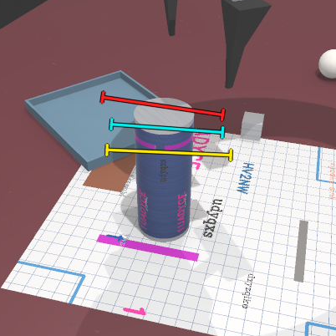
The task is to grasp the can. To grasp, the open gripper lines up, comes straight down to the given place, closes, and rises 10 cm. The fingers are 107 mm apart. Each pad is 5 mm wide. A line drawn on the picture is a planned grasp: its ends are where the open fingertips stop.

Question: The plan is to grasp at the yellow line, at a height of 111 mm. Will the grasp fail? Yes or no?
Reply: Yes
